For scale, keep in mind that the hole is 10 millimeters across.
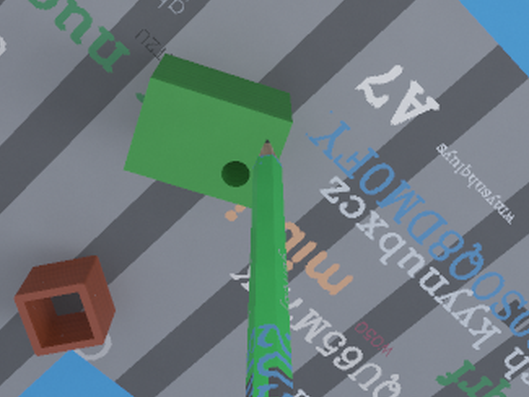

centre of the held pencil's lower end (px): (267, 140)
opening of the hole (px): (235, 174)
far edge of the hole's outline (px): (234, 187)
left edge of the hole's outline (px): (221, 173)
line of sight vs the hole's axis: 25 deg
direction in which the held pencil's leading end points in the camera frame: [-0.01, -0.39, 0.92]
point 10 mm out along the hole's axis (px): (234, 186)
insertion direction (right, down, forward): [0.00, -0.30, 0.95]
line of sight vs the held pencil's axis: 27 deg
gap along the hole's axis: 14.7 mm
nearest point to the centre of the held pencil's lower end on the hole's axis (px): (233, 193)
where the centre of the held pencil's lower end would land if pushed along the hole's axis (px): (267, 124)
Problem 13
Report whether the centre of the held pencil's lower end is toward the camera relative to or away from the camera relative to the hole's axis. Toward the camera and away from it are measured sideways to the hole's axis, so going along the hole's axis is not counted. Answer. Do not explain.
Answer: toward
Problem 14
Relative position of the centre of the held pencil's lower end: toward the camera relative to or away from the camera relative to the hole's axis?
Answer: toward
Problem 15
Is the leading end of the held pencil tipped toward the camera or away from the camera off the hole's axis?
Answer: toward
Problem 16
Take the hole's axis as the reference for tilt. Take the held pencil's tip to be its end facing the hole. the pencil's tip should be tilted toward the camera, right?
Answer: no
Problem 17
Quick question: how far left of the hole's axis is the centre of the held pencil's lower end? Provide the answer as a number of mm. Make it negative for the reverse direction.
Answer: -9.8
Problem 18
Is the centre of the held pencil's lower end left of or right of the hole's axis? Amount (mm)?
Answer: 9.8 mm right
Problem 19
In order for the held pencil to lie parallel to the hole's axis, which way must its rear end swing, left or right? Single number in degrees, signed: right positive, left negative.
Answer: -1
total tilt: 5 deg
